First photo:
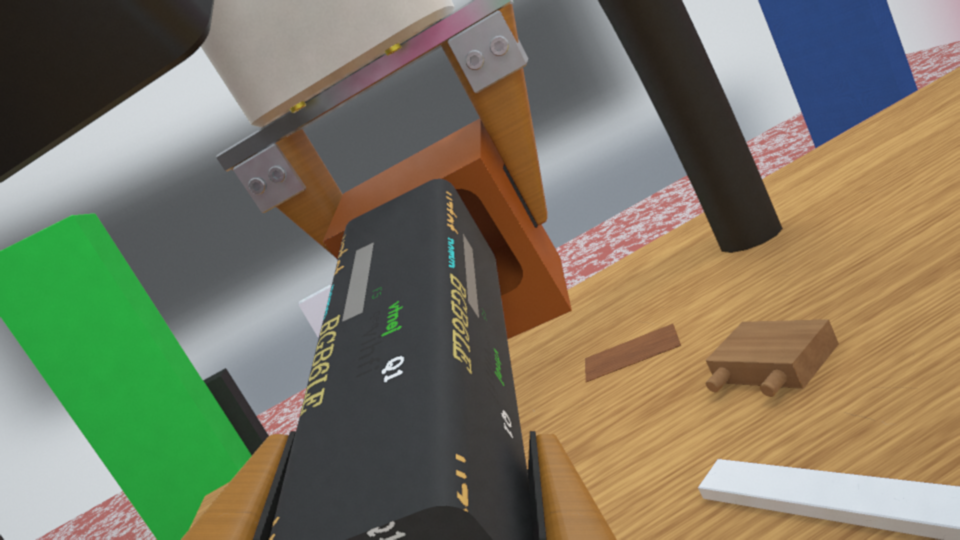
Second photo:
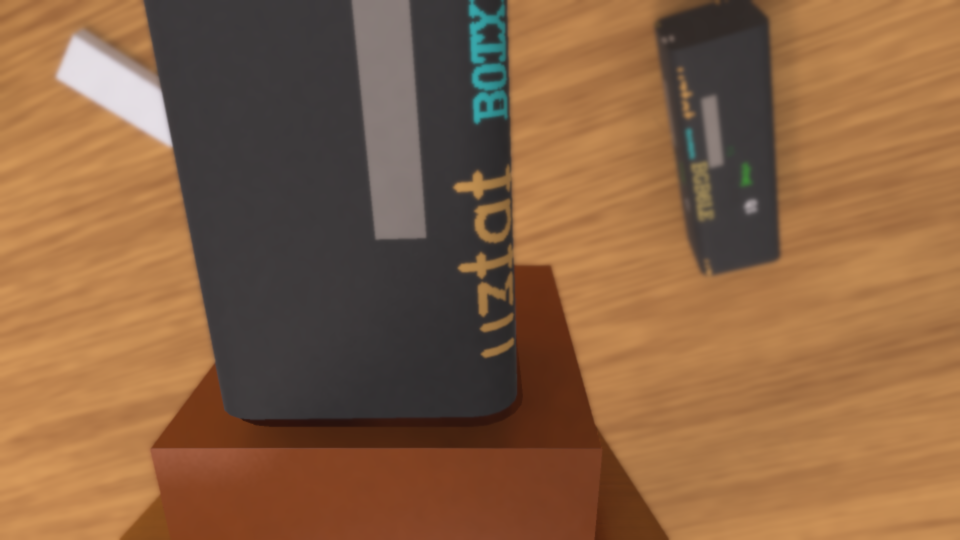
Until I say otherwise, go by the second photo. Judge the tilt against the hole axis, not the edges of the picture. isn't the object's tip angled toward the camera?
yes

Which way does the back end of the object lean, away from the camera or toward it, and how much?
Away from the camera, 3.0 degrees.

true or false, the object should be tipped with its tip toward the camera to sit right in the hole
false

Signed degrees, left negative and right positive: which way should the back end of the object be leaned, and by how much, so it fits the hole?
+1.9°

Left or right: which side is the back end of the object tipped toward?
Left

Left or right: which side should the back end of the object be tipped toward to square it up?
Right

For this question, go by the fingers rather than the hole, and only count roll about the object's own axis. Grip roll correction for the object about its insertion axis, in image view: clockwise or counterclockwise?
clockwise

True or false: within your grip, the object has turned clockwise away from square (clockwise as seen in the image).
False

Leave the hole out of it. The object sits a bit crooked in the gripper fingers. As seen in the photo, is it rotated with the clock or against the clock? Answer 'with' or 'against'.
against

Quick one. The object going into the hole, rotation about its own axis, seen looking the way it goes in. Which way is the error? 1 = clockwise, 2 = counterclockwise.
1

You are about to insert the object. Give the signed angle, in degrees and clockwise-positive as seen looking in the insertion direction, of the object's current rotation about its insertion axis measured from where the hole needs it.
+2.5°

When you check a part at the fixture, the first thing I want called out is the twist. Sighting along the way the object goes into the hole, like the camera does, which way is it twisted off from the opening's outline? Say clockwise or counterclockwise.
clockwise

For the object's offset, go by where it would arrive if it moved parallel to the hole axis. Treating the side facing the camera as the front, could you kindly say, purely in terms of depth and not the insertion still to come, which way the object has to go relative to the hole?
Toward the back

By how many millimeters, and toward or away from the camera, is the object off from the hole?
10.3 mm toward the camera.
